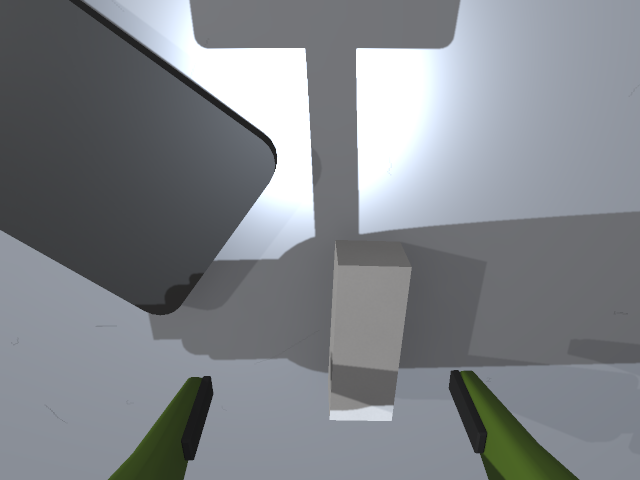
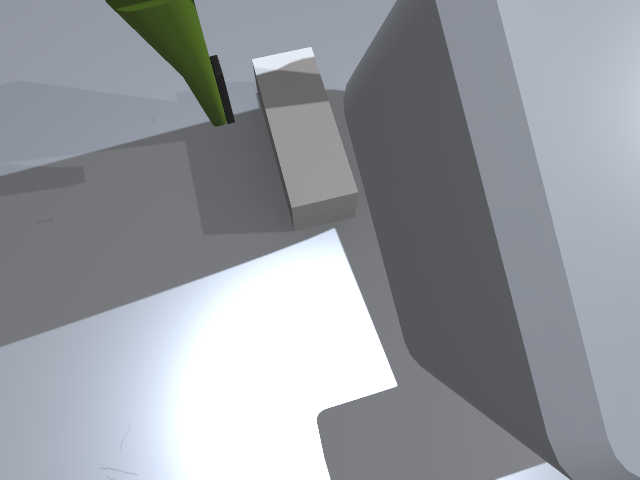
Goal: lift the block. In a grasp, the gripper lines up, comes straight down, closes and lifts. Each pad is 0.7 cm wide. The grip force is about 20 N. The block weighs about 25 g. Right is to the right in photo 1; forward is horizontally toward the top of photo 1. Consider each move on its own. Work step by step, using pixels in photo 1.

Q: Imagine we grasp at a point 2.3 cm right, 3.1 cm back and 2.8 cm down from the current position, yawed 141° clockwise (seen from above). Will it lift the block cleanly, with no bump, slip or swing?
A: Open fingertips: (315, 438) and (463, 345)
Their height above the table: 0.8 cm
Way in: clear.
The fingers overlap it by 1.2 cm from their tips.
They meet a corner or a slope.
That's too steep for friction to hold.
Answer: No.

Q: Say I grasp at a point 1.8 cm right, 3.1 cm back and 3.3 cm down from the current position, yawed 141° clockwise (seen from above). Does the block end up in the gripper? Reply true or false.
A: Open fingertips: (303, 427) and (446, 336)
Their height above the table: 0.3 cm
Way in: clear.
The fingers overlap it by 1.7 cm from their tips.
They meet a corner or a slope.
That's too steep for friction to hold.
Answer: false

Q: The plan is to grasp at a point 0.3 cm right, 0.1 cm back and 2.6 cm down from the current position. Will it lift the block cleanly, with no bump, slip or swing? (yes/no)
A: Open fingertips: (236, 337) and (436, 331)
Their height above the table: 1.0 cm
Way in: clear.
The fingers overlap it by 1.0 cm from their tips.
Width at the pads: 2.2 cm
Once gripped, the pads press on it head-on.
Weight: about 25 g
Center of mass: (364, 332), 0.1 cm horizontally from the middle of where it's gripped
The pads can hold that.
Answer: yes
